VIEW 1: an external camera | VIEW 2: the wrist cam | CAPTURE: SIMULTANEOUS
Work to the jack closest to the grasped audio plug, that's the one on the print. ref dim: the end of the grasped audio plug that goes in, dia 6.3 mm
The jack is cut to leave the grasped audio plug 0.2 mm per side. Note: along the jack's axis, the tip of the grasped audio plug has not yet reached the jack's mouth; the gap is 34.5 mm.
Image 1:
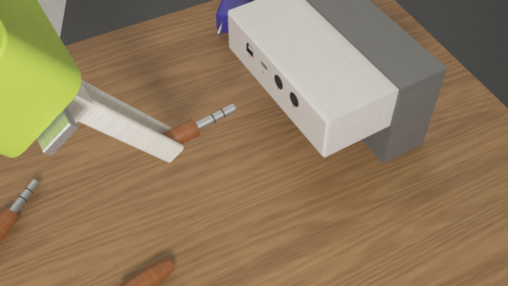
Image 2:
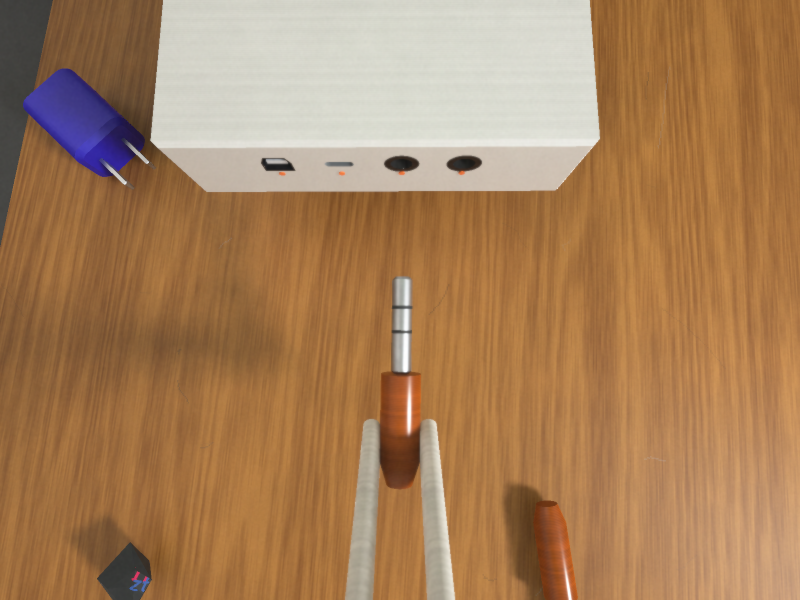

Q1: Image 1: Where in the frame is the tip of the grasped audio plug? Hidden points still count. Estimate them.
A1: (235, 107)

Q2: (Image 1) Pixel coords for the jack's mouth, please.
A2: (278, 82)

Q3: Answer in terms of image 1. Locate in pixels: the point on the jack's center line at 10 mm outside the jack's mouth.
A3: (266, 87)

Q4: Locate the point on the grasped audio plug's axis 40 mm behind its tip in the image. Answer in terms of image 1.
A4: (182, 133)

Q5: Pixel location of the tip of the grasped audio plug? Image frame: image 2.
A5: (402, 276)

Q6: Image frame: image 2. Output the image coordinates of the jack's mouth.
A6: (401, 163)

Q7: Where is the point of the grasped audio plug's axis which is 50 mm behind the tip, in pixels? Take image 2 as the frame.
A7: (400, 439)

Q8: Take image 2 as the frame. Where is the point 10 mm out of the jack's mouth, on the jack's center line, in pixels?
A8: (401, 194)

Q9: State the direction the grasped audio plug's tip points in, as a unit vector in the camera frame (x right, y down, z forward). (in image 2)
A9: [0.02, -1.00, 0.04]

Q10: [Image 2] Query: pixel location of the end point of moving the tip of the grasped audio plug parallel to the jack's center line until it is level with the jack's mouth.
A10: (402, 172)

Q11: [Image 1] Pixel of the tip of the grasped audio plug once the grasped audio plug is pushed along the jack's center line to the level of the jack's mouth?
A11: (278, 88)

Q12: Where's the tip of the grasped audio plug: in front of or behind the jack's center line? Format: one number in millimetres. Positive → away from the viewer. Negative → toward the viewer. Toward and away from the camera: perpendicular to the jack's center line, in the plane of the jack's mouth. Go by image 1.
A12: 4.4

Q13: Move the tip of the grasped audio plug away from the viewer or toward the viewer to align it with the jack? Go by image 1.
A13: toward

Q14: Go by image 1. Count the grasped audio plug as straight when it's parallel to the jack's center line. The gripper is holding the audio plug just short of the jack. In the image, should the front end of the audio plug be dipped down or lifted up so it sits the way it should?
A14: down

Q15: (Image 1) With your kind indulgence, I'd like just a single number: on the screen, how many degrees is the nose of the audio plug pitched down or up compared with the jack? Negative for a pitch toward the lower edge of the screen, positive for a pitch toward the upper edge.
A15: +4°

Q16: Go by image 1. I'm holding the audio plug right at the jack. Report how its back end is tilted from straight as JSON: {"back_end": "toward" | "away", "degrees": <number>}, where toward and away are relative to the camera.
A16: {"back_end": "away", "degrees": 6}

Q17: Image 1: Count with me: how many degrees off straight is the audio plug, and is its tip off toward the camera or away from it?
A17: 6 degrees, toward the camera.

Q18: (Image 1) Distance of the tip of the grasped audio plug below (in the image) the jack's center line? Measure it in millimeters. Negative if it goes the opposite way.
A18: 3.9

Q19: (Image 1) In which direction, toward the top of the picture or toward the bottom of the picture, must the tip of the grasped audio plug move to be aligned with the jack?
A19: up

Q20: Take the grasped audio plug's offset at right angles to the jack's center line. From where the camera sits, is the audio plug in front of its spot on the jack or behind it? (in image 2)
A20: behind

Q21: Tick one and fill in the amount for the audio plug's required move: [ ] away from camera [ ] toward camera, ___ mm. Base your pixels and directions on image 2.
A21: Toward camera, 5.9 mm
